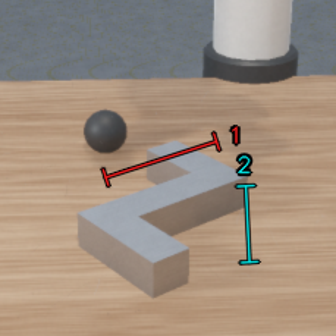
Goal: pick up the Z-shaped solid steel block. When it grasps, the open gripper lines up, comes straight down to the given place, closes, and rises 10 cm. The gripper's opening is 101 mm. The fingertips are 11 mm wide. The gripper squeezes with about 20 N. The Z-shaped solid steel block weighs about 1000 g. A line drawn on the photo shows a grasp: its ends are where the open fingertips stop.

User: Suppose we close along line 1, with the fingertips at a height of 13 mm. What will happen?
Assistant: It swings in the fingers, since they grip too far from its center of mass.
